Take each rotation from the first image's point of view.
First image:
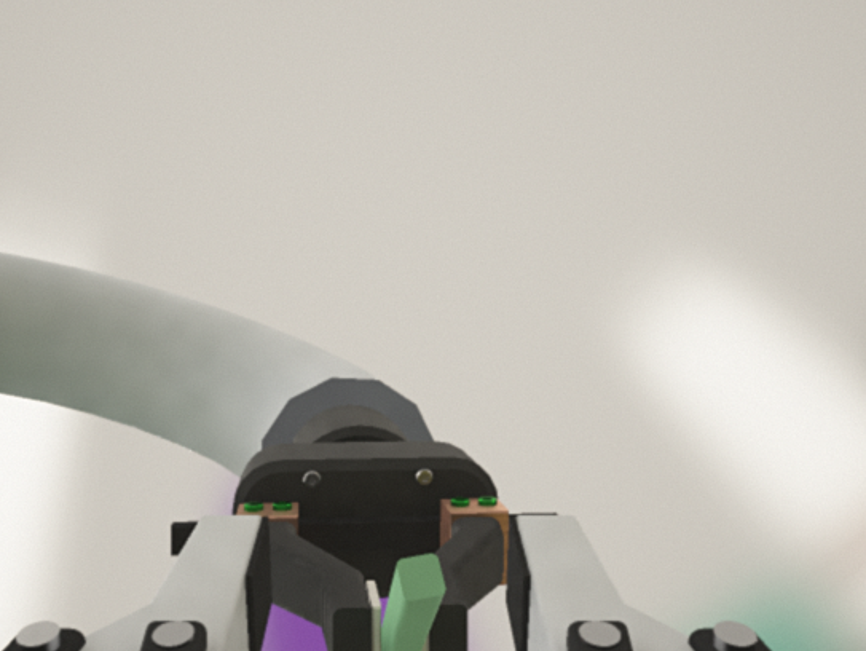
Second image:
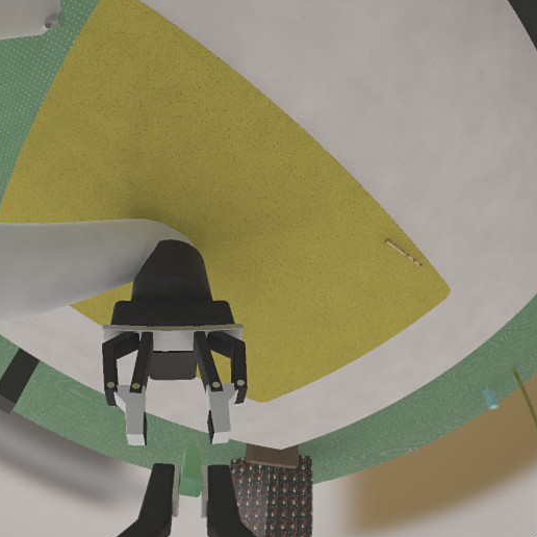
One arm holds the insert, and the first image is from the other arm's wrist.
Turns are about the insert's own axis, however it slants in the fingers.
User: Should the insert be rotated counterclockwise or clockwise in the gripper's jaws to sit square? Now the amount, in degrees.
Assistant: Clockwise, 8.9°
